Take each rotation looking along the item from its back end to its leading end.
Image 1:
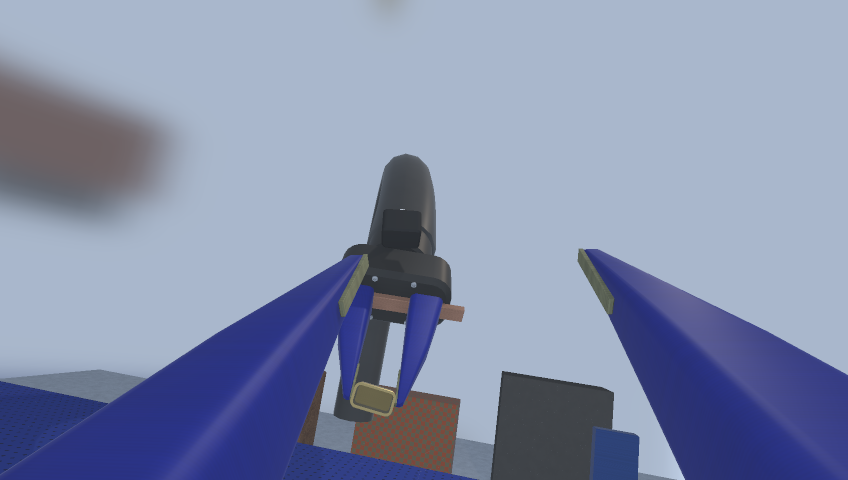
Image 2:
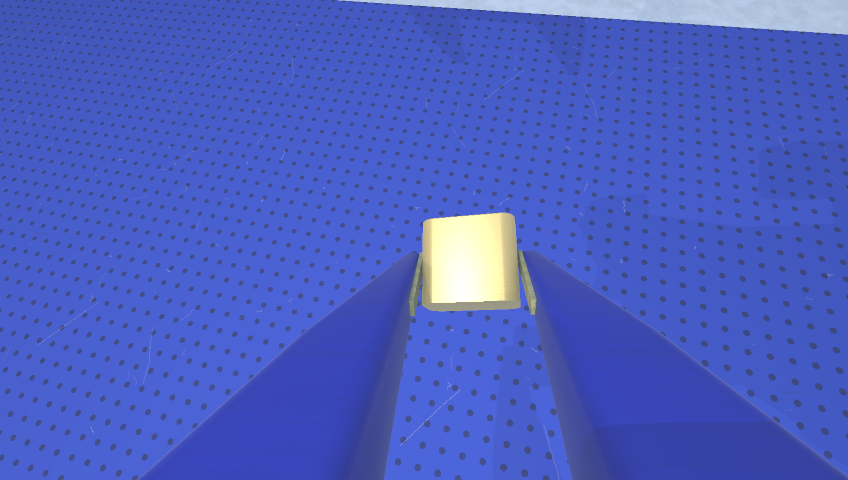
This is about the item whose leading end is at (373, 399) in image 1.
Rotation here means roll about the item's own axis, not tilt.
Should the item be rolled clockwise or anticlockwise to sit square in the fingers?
Clockwise
